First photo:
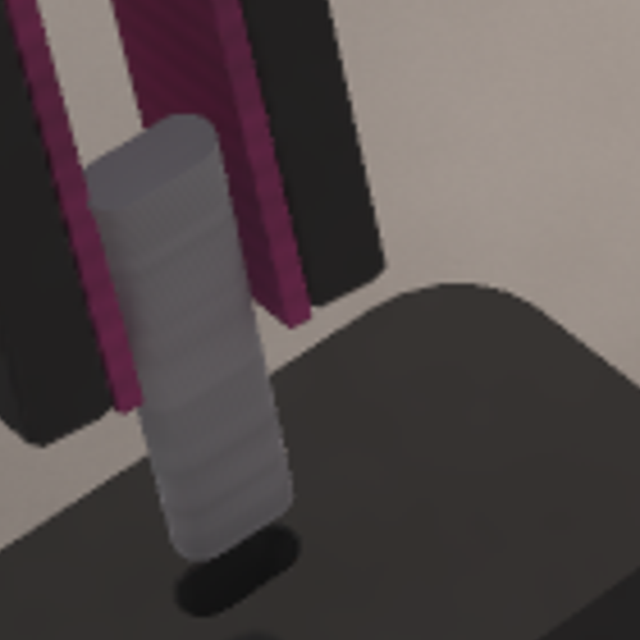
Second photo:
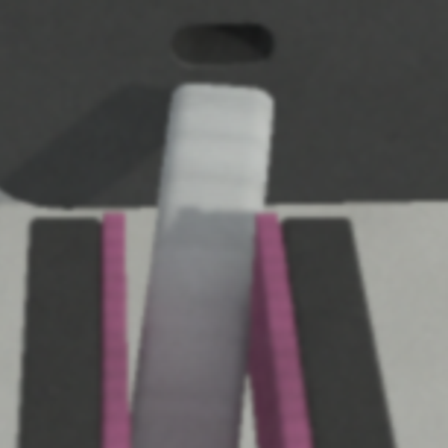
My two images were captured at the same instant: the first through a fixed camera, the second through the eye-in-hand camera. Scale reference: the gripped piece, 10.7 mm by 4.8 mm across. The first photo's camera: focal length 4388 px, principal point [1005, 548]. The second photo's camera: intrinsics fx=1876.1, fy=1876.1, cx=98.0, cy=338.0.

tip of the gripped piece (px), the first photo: [232, 515]
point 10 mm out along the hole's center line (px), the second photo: [221, 103]
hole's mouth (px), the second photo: [222, 45]
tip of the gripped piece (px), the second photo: [222, 102]
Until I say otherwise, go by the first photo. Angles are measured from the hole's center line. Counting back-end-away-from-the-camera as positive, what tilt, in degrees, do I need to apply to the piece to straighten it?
11 degrees
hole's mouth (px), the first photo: [236, 569]
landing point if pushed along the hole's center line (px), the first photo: [248, 579]
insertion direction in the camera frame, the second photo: [0.06, -0.71, 0.70]
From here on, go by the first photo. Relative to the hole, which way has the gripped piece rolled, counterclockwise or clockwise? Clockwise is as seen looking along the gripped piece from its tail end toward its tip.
clockwise
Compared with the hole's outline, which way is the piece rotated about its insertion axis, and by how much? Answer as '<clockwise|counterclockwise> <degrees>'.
clockwise 4
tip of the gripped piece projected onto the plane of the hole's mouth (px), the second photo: [223, 57]
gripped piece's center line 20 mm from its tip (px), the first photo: [199, 375]
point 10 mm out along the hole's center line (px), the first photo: [215, 486]
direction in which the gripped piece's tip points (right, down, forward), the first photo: [-0.02, 0.52, 0.85]
